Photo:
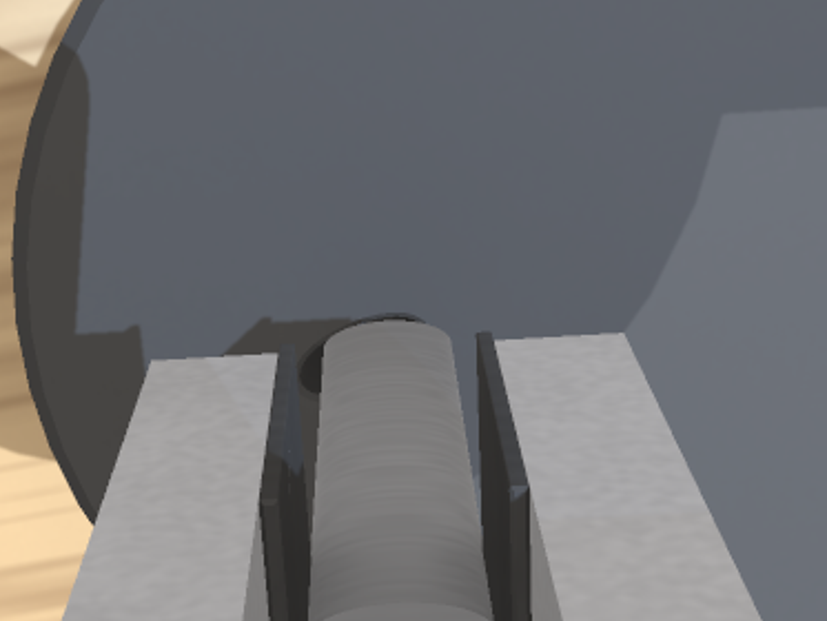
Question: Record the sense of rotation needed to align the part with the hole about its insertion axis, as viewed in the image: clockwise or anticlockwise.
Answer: anticlockwise

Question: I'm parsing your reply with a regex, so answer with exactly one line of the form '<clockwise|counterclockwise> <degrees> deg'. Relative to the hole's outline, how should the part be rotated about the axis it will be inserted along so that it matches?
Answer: counterclockwise 22 deg

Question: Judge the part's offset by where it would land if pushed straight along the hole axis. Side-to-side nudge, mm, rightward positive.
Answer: -2 mm

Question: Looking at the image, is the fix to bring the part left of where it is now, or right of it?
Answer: The fix is to bring it left.

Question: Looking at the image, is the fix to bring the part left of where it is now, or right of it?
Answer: The fix is to bring it left.

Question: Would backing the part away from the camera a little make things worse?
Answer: No
